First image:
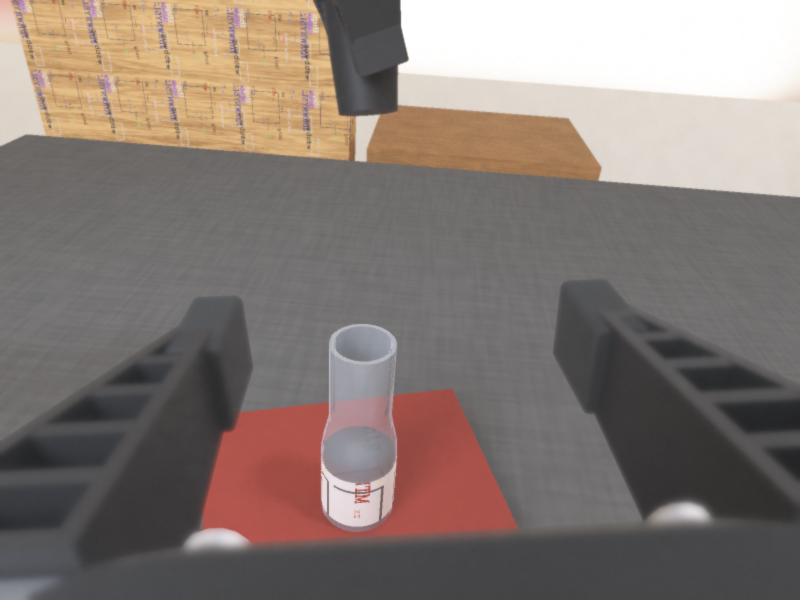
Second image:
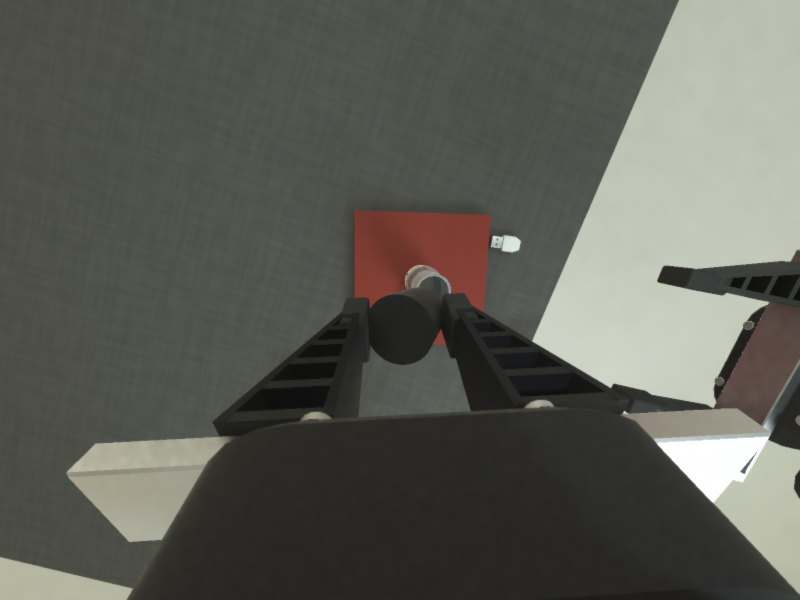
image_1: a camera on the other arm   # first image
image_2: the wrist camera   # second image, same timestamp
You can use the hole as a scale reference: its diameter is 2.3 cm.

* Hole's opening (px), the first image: (363, 343)
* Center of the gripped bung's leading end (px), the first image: (368, 112)
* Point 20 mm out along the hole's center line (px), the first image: (364, 300)
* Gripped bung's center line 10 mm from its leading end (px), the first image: (366, 81)
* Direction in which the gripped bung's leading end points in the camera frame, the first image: [0.07, 0.98, 0.21]
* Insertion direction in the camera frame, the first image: [-0.05, 0.85, 0.53]
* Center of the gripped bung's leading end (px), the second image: (424, 308)
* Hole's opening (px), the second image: (433, 291)
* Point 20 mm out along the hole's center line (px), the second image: (437, 295)
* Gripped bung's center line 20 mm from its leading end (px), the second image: (410, 319)
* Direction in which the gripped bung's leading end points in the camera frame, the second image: [0.33, -0.18, 0.93]
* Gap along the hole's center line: 8.49 cm
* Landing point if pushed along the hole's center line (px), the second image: (410, 287)
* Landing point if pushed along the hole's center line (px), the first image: (361, 318)
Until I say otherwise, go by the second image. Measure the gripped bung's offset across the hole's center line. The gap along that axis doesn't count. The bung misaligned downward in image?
No
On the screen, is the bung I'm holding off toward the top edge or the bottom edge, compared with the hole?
top
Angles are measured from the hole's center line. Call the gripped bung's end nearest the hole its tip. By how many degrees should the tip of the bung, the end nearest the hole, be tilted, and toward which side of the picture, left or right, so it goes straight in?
21° to the left
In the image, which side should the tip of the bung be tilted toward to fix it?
Left
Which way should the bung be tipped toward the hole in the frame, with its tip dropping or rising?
dropping
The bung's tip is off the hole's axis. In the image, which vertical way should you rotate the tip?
Down
